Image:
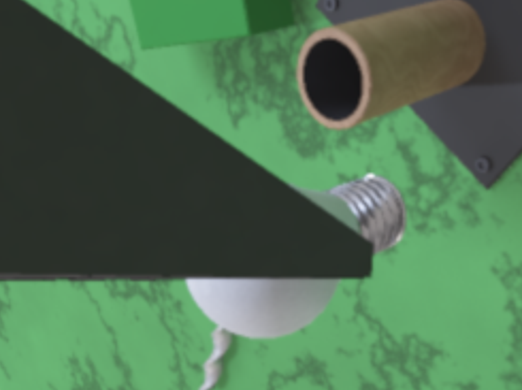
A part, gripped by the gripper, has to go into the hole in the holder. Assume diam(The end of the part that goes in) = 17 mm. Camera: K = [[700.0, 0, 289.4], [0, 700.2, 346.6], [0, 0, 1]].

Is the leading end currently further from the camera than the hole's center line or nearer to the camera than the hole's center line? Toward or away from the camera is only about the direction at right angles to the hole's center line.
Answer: Nearer
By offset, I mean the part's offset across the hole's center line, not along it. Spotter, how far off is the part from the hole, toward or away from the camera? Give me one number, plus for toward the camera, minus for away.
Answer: +3.6 mm
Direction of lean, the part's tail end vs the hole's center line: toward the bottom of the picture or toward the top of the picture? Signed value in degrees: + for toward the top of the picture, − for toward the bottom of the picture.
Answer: 4
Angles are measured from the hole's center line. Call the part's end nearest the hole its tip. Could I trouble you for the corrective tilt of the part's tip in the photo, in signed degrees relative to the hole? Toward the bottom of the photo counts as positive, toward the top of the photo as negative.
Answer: -4°
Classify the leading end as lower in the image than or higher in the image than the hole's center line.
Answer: Lower
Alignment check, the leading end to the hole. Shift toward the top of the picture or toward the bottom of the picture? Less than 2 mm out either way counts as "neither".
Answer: Up
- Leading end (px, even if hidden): x=378, y=211
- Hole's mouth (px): x=331, y=80
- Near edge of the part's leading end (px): x=404, y=203
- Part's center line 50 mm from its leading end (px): x=207, y=282
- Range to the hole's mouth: 16.7 cm
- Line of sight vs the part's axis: 41 degrees
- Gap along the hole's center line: 4.5 mm
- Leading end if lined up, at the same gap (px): x=318, y=85
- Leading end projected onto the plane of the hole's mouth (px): x=390, y=205
